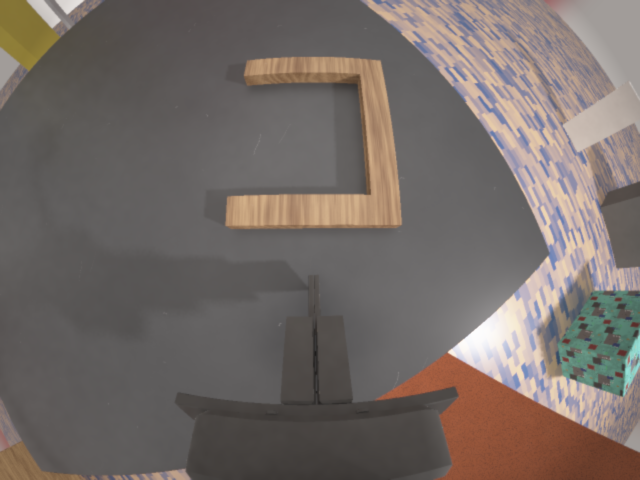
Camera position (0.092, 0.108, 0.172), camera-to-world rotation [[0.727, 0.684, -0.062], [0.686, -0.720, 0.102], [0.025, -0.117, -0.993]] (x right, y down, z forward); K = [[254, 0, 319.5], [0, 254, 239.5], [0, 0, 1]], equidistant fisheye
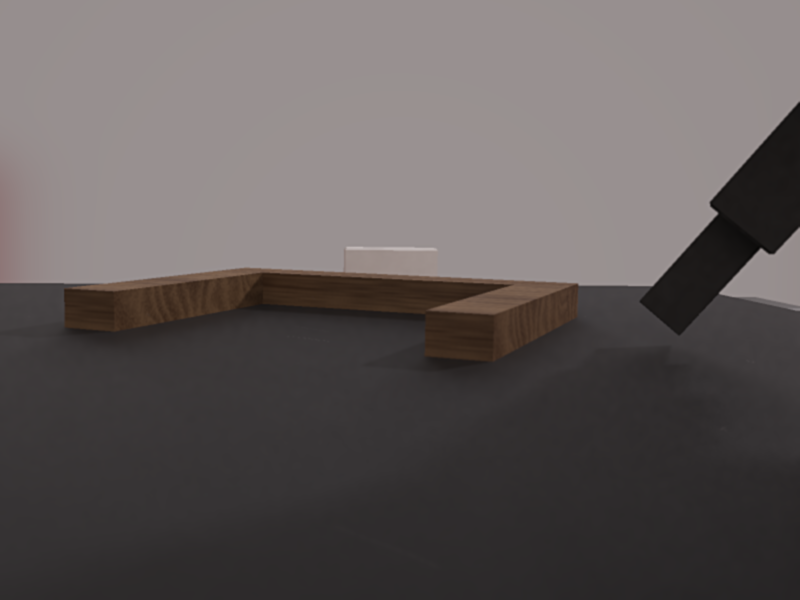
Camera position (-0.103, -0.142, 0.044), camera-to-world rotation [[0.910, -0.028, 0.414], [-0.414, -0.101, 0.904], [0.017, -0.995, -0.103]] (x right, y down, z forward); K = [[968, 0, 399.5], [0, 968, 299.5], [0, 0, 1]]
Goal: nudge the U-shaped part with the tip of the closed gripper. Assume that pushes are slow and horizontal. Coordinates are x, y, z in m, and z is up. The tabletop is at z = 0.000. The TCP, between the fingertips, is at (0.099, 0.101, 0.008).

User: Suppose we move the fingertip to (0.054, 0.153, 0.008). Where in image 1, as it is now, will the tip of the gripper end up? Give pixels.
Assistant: (319, 181)

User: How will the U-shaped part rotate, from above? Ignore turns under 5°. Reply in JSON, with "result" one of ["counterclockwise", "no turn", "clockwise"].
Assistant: {"result": "no turn"}

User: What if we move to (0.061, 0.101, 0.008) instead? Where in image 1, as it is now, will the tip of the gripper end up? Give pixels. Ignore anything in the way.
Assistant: (272, 244)
